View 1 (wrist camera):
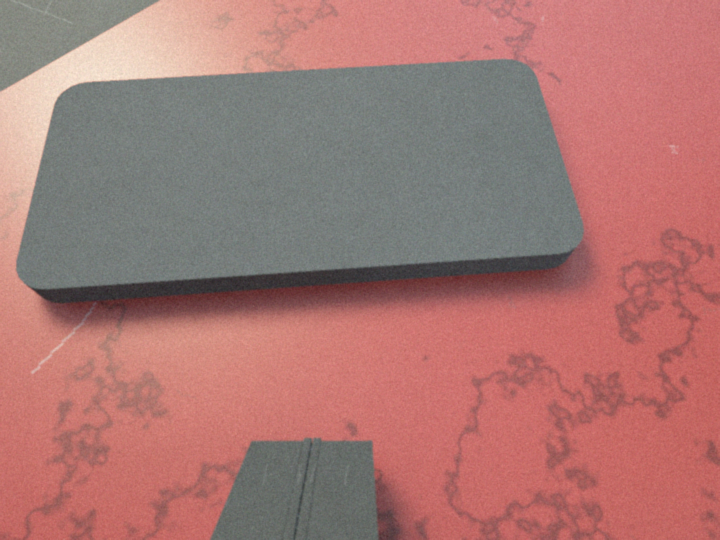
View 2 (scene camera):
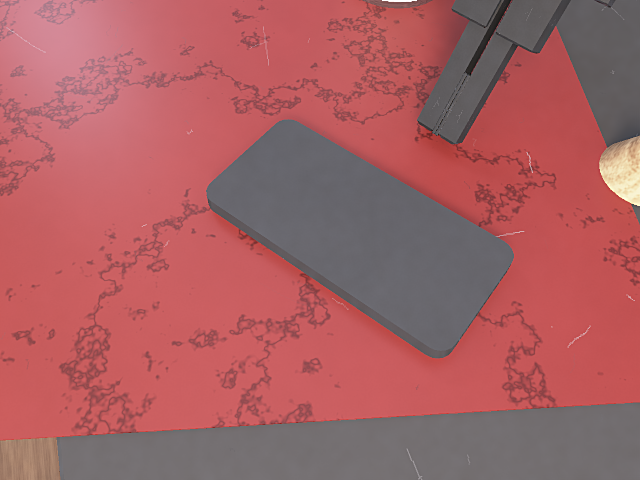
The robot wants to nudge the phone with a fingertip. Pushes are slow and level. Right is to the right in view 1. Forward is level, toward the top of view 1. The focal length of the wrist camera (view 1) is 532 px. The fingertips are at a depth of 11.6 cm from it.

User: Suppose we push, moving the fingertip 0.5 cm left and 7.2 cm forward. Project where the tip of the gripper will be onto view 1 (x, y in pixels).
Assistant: (304, 188)

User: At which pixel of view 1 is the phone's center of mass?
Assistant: (303, 169)

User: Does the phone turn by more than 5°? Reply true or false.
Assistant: false

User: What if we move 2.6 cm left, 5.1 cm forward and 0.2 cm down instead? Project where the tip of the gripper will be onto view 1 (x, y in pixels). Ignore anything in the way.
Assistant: (222, 258)
